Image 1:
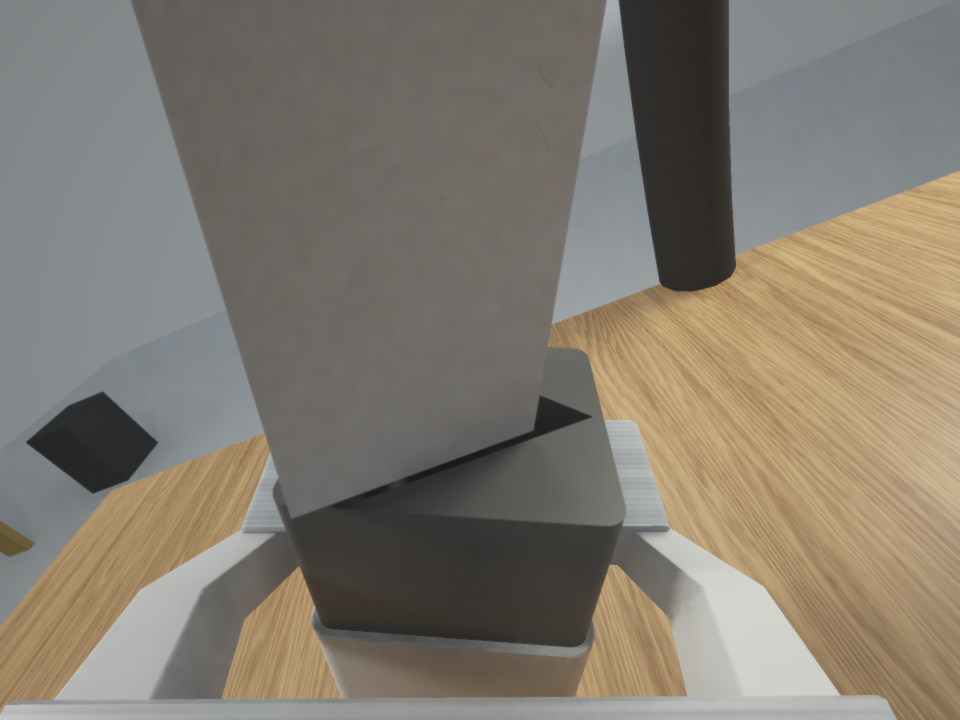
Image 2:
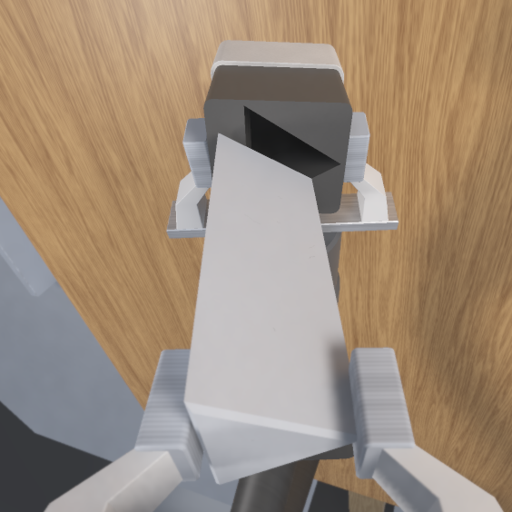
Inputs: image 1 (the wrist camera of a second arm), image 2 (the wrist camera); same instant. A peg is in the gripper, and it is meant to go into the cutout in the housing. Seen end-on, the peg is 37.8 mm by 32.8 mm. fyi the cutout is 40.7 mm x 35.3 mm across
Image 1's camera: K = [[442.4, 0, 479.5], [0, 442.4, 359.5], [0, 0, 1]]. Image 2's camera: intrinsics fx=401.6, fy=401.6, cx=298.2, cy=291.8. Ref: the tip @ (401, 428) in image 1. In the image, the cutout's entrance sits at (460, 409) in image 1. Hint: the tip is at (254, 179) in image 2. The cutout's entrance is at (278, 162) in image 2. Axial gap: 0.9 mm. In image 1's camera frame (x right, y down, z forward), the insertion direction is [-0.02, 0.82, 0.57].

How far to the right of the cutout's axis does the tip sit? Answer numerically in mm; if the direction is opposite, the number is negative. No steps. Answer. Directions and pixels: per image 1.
-10
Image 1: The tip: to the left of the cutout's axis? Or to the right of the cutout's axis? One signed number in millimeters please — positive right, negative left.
-10
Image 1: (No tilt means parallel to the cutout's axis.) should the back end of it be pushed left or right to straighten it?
left
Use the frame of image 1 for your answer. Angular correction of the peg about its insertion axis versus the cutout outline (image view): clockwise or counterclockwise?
clockwise
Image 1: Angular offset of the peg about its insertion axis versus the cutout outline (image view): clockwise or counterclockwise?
counterclockwise
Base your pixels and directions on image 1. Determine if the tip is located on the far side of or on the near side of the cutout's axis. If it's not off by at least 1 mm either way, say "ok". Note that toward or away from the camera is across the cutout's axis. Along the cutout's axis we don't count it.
Near side
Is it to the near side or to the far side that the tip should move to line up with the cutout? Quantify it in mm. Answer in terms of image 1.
5 mm to the far side
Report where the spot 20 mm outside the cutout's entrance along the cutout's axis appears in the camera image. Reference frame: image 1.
(459, 309)
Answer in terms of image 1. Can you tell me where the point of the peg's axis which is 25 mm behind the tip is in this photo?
(392, 291)
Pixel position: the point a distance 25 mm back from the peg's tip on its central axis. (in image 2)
(254, 217)
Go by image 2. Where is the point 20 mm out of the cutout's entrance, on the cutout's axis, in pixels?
(279, 191)
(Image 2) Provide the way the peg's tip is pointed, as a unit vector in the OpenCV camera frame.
[-0.08, -0.71, 0.70]
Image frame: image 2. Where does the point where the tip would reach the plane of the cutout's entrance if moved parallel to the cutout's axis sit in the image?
(254, 178)
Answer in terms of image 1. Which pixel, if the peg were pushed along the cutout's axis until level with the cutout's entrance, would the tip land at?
(401, 432)
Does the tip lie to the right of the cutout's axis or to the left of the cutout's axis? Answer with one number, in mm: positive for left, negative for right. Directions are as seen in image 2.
9
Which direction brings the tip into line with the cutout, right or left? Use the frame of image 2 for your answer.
Right
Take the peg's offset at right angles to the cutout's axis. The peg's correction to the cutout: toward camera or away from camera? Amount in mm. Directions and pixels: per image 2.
Toward camera, 7 mm.
